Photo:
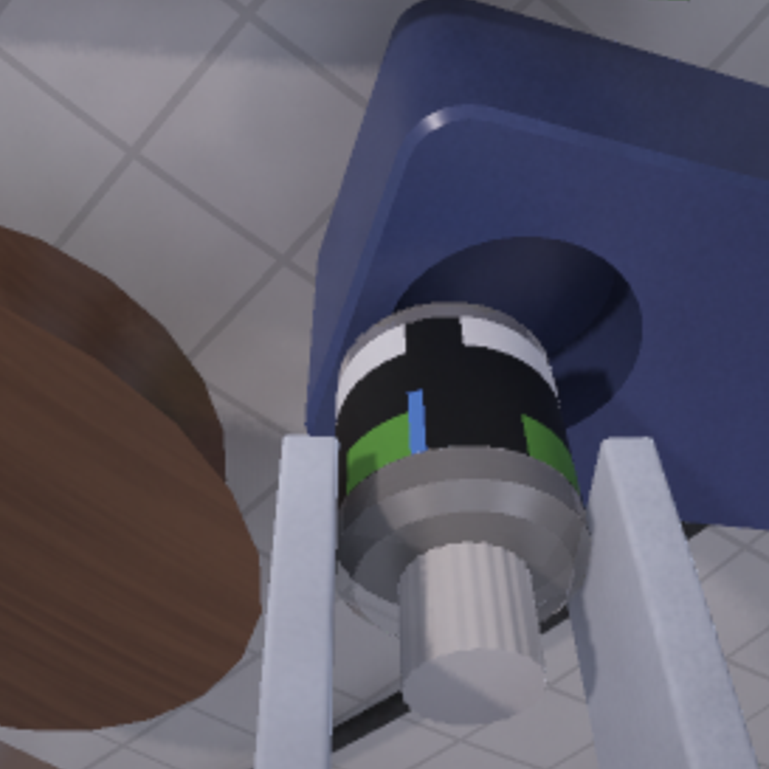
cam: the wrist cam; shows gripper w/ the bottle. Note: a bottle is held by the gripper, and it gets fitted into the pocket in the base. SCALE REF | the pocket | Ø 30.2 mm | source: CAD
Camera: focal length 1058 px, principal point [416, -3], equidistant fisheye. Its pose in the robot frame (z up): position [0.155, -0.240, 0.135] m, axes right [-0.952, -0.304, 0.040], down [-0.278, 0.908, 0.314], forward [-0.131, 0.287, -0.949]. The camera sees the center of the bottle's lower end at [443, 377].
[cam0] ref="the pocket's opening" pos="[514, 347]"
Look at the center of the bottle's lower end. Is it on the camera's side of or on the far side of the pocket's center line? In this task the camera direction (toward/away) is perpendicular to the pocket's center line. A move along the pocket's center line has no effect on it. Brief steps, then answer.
Leading end at [443, 377], pocket at [514, 347]
Gap along the axis ≈ 2.3 mm
Pushed straight in, it lands at [442, 365]
Its miss has a component of 7.4 px away from the camera
Scale that way ≈ 6.71 px/mm
Offset = 7.4 / 6.71 = 1.1 mm
Answer: Far side
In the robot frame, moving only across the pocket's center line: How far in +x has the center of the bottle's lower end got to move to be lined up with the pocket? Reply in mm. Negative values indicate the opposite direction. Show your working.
Move right ≈ 8.5 mm, along [-0.90, -0.44, 0.00]
Move away from the camera ≈ -1.1 mm, along [-0.44, 0.90, 0.00]
x: 8.5 × -0.9 + -1.1 × -0.44 = -7.2 mm
Answer: -7.2
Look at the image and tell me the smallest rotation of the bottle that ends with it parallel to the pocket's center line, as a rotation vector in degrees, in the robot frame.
[0, 0, 0]
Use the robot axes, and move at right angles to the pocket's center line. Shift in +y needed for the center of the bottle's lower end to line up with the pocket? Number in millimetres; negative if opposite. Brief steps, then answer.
Move right ≈ 8.5 mm, along [-0.90, -0.44, 0.00]
Move away from the camera ≈ -1.1 mm, along [-0.44, 0.90, 0.00]
y: 8.5 × -0.44 + -1.1 × 0.9 = -4.7 mm
Answer: -4.7
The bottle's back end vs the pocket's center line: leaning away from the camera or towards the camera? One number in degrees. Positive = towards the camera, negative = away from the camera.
0
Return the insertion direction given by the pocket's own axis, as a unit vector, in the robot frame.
[0.00, 0.00, -1.00]
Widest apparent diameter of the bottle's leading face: 175 px
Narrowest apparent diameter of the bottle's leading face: 134 px
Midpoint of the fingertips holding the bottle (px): [460, 527]
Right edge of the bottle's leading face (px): [530, 364]
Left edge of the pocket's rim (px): [385, 365]
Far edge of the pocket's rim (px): [526, 440]
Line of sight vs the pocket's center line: 38°
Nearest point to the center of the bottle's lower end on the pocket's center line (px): [517, 359]
